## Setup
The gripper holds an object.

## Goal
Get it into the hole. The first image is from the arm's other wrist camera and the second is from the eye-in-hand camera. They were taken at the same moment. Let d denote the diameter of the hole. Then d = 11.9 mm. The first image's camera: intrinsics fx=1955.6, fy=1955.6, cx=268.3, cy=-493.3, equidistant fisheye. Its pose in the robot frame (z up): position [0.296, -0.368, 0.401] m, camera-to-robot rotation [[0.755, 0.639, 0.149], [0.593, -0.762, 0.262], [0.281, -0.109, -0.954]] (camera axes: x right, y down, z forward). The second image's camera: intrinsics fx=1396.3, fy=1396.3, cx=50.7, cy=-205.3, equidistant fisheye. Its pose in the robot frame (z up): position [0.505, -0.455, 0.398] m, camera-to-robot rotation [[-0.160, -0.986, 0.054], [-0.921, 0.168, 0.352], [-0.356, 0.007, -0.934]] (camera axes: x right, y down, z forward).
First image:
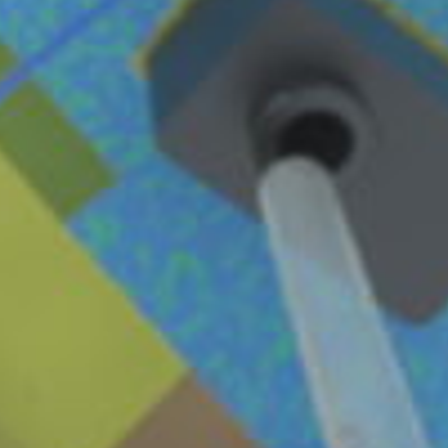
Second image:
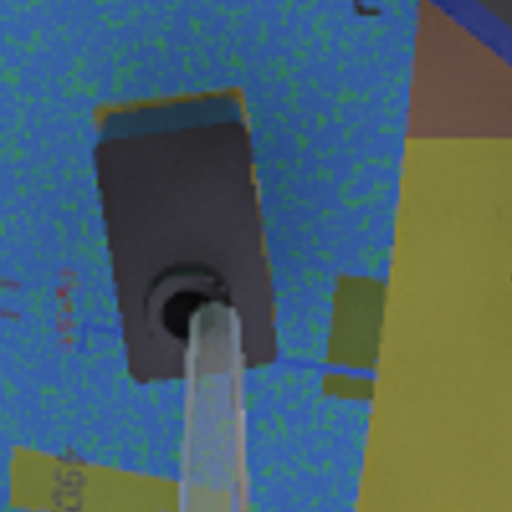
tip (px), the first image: [295, 191]
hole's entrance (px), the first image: [315, 144]
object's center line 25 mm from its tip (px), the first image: [318, 264]
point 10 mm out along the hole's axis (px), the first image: [324, 172]
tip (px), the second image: [215, 326]
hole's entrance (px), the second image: [188, 314]
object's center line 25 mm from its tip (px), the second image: [214, 370]
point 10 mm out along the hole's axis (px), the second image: [188, 330]
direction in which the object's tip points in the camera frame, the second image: [0.11, 0.02, 0.99]
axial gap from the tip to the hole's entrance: 8.2 mm
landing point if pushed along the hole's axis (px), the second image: [214, 313]
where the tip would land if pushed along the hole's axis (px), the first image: [289, 167]

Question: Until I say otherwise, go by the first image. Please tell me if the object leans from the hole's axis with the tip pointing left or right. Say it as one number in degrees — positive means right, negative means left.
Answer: -1

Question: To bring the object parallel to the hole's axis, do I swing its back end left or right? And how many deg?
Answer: 1° left

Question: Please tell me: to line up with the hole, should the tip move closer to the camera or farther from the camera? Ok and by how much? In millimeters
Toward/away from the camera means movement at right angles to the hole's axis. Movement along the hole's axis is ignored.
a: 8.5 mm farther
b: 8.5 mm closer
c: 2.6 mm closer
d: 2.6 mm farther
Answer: c

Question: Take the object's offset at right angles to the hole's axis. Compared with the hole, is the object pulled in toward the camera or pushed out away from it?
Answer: Pushed out

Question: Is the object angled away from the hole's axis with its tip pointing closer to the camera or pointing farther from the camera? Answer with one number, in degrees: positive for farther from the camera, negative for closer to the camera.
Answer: 2

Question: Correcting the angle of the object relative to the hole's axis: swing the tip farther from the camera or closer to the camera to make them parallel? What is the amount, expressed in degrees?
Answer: 2° closer

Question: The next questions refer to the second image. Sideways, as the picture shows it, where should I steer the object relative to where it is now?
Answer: Further left

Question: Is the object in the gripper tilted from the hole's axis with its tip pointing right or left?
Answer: right
